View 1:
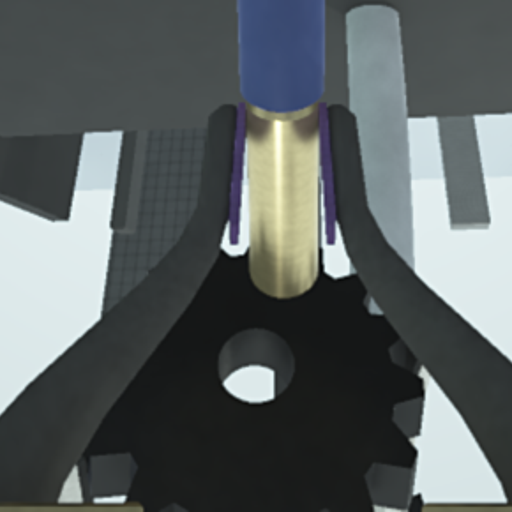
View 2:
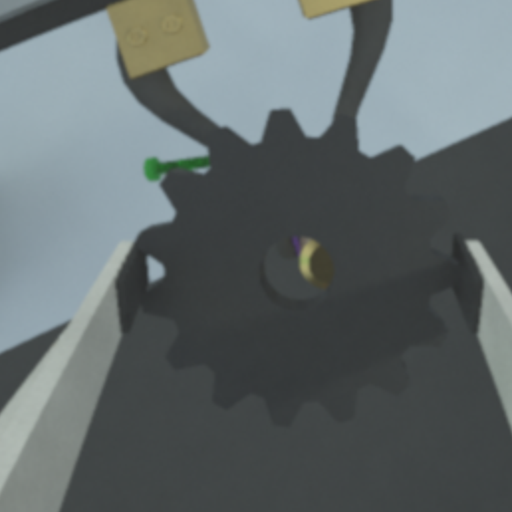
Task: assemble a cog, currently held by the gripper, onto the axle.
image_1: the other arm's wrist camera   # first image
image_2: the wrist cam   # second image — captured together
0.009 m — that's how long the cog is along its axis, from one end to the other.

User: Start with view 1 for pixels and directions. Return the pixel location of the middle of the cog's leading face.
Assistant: [256, 363]
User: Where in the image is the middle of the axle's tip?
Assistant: [283, 275]
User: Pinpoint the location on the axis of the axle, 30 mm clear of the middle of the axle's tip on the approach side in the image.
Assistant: [284, 408]
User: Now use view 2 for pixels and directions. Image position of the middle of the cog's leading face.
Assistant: [299, 264]
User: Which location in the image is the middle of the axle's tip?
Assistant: [328, 263]
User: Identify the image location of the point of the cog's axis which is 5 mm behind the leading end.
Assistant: [298, 270]
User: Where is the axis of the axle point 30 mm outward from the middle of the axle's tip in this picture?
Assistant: [335, 298]
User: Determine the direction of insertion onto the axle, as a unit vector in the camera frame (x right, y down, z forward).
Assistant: [0.00, -0.17, 0.99]
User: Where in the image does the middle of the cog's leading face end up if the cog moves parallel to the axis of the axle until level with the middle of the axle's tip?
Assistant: [299, 251]
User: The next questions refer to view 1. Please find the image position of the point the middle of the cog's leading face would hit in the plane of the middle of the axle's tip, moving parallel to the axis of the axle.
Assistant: [254, 296]
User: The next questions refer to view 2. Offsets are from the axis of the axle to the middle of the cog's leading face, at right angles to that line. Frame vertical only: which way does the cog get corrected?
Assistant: Toward the bottom
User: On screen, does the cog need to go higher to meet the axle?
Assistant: No
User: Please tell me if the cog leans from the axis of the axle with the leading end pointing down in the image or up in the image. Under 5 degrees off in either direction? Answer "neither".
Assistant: neither
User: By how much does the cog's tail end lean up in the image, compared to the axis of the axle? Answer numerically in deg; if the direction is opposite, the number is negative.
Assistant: 0
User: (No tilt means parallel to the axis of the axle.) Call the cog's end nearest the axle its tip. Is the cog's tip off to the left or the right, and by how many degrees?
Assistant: The right, 3°
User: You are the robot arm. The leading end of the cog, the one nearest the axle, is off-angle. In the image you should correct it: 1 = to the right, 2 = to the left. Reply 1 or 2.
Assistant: 2
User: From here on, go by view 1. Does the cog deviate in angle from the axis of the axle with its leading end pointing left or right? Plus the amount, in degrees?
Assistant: 3 degrees right
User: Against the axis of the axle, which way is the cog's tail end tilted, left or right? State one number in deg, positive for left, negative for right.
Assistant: 3
